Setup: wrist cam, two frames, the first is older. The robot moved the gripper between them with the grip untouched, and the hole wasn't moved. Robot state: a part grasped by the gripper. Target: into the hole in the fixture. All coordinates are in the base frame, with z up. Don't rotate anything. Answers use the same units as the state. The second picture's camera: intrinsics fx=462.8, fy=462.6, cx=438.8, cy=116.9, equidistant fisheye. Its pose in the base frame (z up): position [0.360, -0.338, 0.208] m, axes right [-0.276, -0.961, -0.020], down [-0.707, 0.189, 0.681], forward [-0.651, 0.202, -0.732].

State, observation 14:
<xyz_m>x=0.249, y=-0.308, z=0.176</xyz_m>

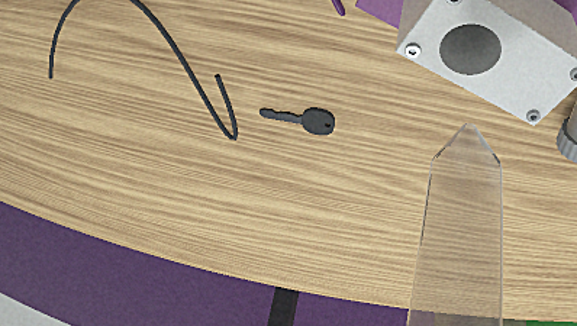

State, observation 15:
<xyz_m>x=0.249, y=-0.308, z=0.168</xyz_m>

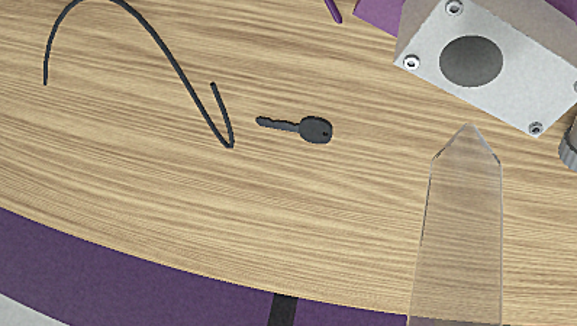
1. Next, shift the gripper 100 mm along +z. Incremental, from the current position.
x=0.000, y=0.000, z=0.100

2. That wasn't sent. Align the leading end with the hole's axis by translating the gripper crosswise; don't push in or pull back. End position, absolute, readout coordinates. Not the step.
x=0.262, y=-0.313, z=0.168

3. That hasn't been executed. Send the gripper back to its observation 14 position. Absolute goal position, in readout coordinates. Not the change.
x=0.249, y=-0.308, z=0.176
